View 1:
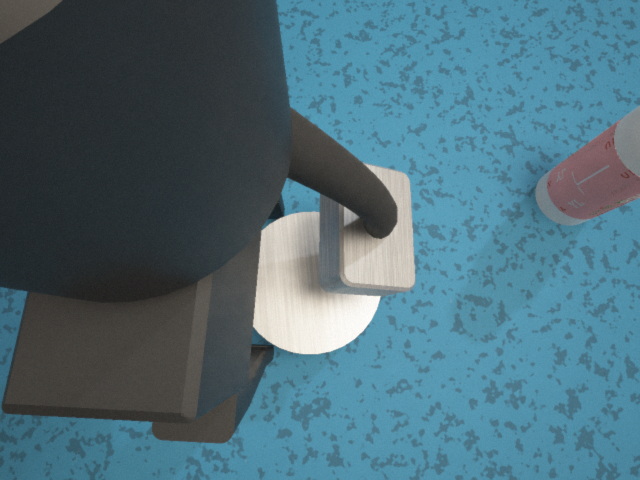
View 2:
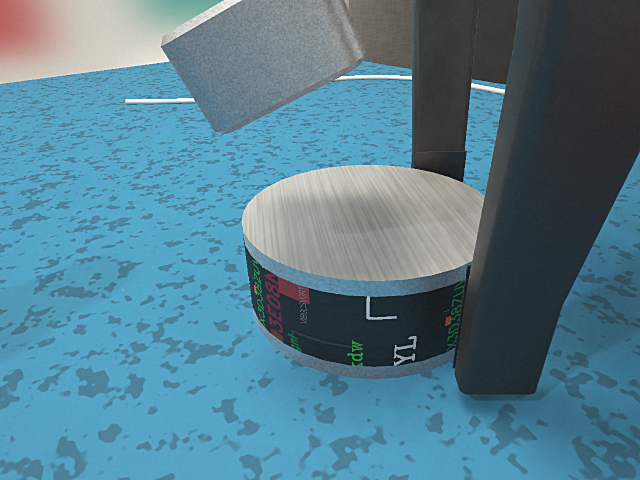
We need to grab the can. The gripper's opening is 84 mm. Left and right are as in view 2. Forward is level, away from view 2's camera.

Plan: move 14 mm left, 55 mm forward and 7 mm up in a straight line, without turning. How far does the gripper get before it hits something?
About 9 mm
